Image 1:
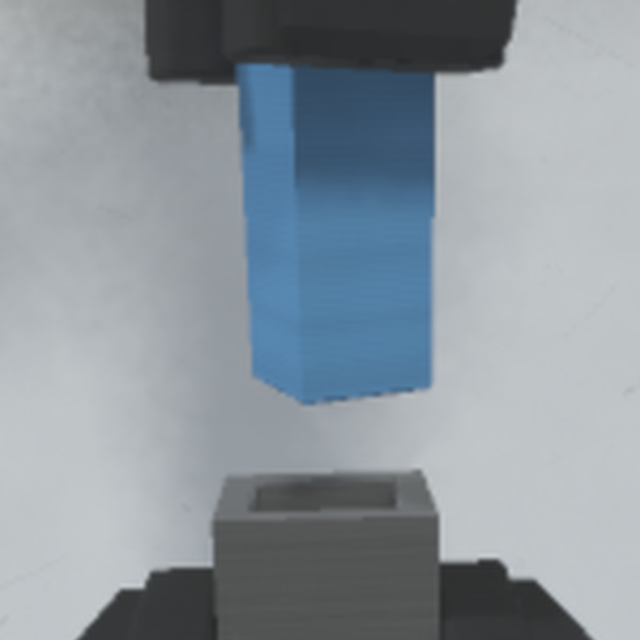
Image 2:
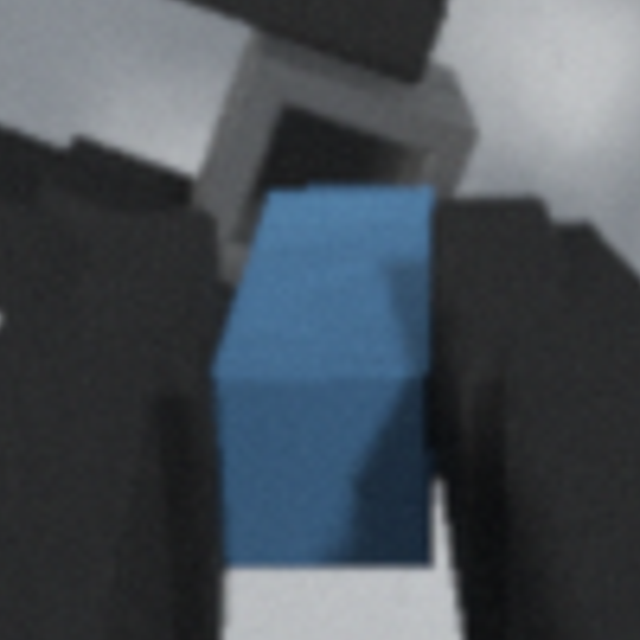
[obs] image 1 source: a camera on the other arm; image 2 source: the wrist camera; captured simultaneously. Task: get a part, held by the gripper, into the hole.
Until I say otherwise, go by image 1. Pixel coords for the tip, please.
[340, 384]
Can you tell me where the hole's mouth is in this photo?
[324, 493]
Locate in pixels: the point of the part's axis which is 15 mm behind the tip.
[336, 199]
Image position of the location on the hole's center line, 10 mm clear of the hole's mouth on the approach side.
[321, 375]
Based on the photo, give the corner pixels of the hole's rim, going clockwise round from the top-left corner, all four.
[257, 481], [391, 477], [399, 507], [251, 511]
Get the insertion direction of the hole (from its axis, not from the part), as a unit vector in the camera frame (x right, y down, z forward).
[0.02, 0.95, 0.31]
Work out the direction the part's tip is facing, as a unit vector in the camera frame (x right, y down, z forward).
[0.03, 0.92, 0.39]
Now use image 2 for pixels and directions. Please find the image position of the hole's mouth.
[330, 200]
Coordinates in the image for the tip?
[353, 264]
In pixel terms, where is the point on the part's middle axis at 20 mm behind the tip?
[341, 353]
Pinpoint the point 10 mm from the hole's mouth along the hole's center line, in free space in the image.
[334, 239]
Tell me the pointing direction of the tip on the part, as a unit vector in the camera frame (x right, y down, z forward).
[0.06, -0.27, 0.96]
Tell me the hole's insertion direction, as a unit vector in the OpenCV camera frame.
[-0.02, -0.30, 0.95]
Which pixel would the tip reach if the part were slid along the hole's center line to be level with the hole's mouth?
[349, 228]
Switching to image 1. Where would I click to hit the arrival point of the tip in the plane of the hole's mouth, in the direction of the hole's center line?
[343, 488]
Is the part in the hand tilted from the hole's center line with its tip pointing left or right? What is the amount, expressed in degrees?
0.1° right
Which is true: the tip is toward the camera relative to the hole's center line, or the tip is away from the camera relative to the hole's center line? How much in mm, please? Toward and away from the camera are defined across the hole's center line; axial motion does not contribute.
2 mm away
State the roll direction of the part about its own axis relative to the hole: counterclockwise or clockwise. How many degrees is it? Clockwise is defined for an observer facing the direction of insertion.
22.6° counterclockwise
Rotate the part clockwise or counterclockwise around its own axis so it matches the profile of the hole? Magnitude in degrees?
22.6° clockwise
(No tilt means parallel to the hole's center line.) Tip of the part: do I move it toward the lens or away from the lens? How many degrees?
Toward the lens, 5.2°
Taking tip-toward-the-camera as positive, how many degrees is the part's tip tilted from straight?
-5.2 degrees
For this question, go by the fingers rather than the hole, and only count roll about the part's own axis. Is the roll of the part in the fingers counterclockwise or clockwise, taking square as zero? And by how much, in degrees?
0.0°
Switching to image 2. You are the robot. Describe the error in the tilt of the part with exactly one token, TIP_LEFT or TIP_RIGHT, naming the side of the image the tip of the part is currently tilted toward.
TIP_RIGHT
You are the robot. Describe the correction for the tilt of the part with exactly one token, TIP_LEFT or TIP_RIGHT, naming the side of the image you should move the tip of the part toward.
TIP_LEFT
